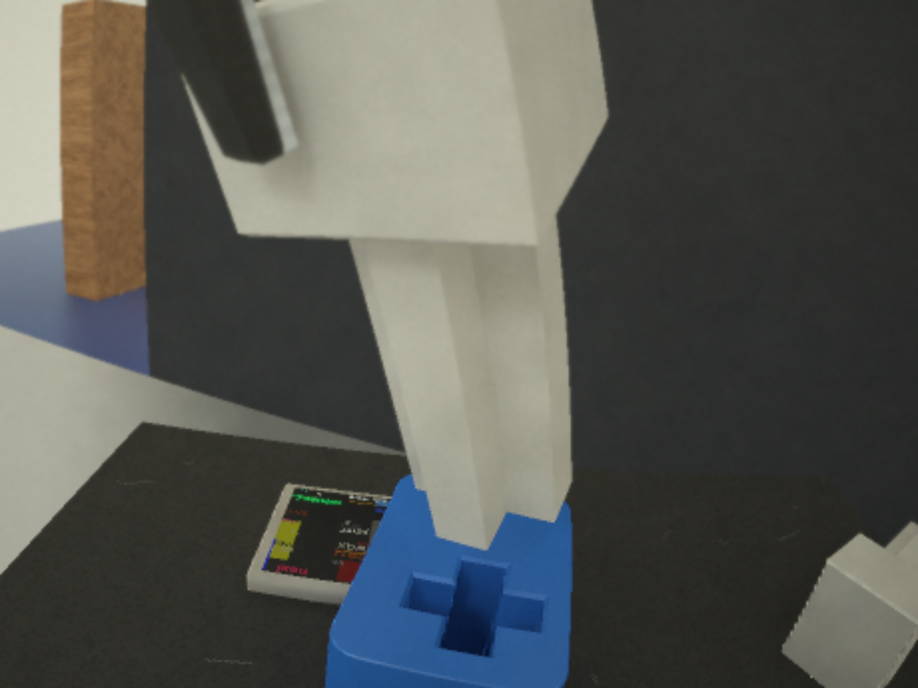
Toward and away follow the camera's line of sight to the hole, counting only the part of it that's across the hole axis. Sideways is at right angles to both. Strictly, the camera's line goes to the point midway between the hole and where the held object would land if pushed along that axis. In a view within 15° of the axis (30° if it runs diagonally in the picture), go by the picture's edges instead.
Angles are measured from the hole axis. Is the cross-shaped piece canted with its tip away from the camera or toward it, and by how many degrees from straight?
Tip away from the camera, 19°
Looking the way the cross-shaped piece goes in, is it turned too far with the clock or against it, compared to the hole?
With it
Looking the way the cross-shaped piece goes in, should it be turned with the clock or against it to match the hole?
Against it
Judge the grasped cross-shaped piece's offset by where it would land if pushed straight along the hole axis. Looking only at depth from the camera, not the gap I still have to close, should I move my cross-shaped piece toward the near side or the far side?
Toward the near side.
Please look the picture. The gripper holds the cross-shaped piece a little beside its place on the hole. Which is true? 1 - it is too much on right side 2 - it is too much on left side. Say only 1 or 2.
2
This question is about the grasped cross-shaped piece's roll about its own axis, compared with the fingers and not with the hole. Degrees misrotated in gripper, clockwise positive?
-18°
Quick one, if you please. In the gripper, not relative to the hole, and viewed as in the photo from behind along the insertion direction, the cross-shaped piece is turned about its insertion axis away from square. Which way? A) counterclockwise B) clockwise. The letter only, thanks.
A
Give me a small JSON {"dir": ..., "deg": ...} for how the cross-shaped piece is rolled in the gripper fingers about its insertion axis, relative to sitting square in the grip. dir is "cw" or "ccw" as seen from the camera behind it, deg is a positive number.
{"dir": "ccw", "deg": 18}
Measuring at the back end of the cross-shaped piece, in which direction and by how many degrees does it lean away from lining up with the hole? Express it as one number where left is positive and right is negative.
+12°
